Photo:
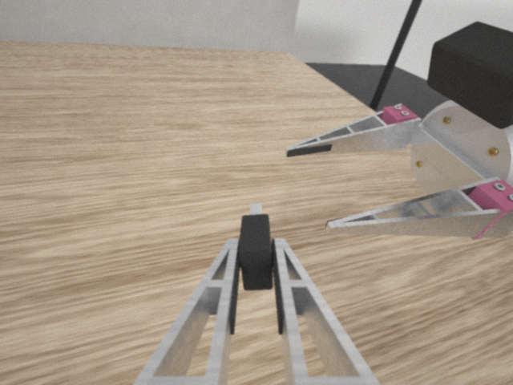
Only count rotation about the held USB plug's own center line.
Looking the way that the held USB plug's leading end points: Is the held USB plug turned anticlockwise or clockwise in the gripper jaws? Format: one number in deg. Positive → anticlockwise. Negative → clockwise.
4
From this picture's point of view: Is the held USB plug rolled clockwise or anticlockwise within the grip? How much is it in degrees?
anticlockwise, 4°
